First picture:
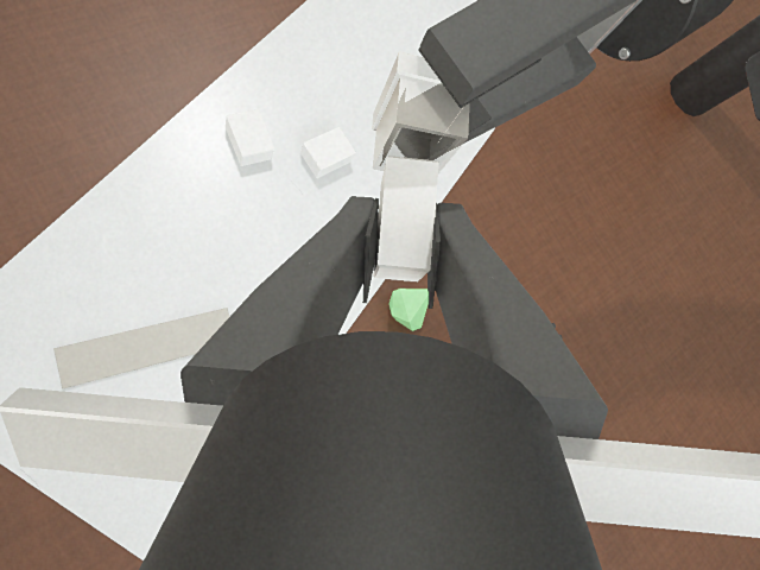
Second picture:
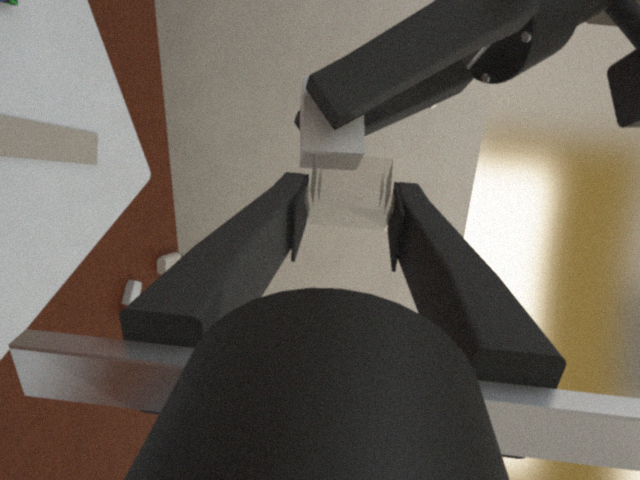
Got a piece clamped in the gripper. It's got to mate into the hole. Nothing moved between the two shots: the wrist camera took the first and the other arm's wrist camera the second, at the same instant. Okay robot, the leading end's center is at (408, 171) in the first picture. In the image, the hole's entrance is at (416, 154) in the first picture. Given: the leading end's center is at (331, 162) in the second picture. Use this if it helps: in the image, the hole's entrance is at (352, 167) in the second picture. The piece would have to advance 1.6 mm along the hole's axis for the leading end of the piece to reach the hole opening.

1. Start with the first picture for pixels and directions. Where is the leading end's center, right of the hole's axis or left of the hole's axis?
left

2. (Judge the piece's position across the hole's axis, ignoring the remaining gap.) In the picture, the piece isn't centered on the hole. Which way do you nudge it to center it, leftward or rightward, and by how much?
Rightward, 2.4 mm

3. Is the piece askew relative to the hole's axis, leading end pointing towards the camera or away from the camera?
towards
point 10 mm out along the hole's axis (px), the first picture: (414, 182)

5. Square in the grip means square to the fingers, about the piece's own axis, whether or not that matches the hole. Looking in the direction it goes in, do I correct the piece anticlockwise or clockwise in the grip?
anticlockwise

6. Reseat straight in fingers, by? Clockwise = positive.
-5°

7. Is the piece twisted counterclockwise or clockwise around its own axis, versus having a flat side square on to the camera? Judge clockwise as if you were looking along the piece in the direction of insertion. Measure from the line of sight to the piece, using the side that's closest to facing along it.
clockwise

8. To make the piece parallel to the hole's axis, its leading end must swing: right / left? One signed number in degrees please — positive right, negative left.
0

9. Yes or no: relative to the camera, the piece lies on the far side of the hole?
Yes
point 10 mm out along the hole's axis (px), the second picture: (354, 147)
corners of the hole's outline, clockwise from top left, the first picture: (402, 129), (456, 140), (428, 176), (381, 167)
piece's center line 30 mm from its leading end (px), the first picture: (401, 254)

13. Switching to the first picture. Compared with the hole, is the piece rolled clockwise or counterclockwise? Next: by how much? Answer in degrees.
counterclockwise, 9 degrees
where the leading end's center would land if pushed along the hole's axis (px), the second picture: (330, 165)
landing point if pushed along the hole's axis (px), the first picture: (408, 167)
